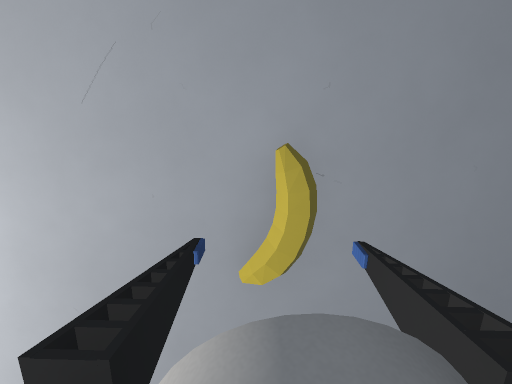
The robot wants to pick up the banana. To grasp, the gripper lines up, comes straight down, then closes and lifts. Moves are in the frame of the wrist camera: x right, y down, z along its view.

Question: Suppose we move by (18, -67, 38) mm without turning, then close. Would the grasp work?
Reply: No.

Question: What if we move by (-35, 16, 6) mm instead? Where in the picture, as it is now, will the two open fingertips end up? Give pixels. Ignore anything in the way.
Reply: (144, 270) and (284, 273)

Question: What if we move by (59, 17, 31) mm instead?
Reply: (305, 261) and (426, 264)

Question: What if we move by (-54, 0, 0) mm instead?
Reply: (104, 244) and (250, 247)

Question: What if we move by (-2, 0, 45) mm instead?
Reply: (215, 231) and (326, 233)
